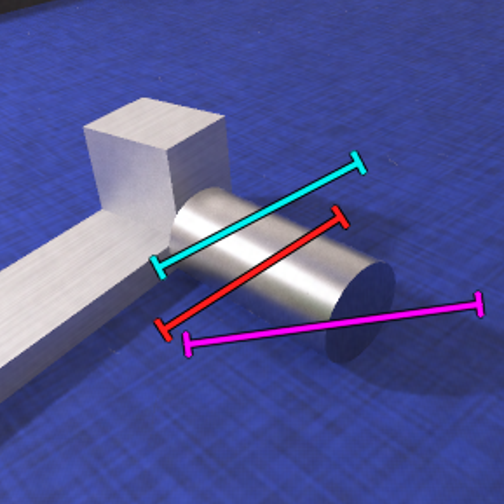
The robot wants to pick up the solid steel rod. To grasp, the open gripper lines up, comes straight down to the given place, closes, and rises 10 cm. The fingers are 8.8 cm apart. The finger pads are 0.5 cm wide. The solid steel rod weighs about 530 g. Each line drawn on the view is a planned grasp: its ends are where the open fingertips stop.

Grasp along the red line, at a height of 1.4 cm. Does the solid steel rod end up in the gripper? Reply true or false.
true
